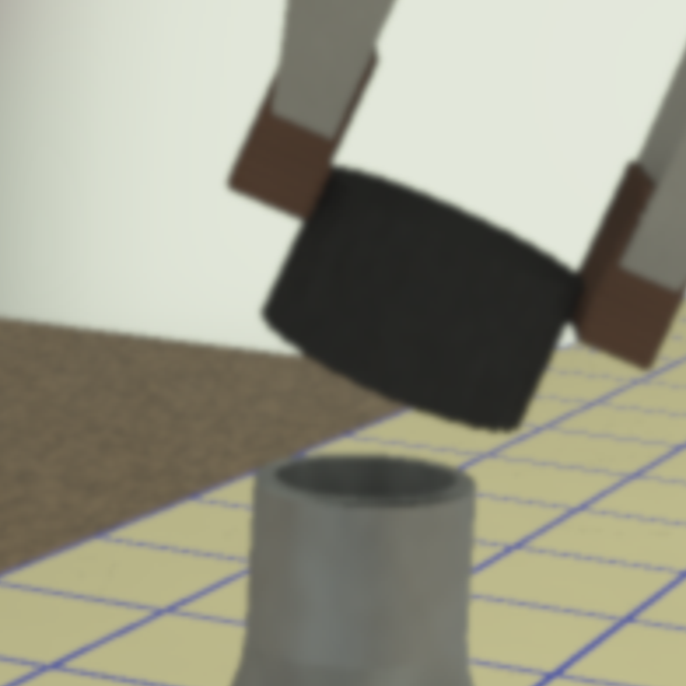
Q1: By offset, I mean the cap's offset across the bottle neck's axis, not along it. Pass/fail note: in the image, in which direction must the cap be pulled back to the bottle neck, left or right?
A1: Left
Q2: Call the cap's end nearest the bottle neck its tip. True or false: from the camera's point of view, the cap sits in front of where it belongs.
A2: True
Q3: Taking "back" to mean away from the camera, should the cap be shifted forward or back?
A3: back
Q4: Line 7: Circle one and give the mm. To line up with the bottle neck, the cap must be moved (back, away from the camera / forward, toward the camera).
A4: Back, away from the camera, 3.5 mm
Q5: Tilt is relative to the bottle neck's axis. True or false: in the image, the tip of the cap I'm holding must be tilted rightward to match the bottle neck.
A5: True
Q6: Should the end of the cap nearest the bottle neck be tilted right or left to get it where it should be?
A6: right
